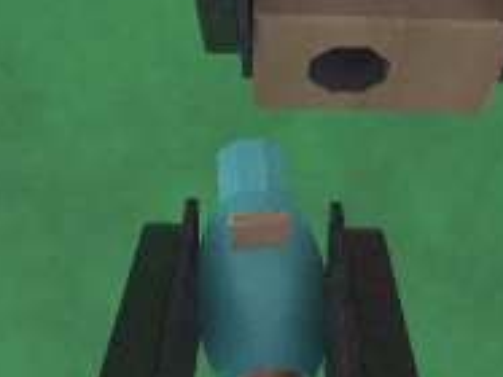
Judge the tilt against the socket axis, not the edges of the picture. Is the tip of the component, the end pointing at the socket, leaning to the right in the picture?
No
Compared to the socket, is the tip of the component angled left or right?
Left.
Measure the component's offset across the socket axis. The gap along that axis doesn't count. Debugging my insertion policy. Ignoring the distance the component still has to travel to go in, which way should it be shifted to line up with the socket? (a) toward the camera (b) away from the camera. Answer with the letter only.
a
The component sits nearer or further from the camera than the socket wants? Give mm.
Further, 5 mm.
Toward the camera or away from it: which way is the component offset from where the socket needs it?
Away
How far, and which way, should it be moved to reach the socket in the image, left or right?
12 mm right
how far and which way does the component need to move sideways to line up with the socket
12 mm right
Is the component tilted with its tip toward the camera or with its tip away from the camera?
It's tilted 2.8° with its tip away from the camera.
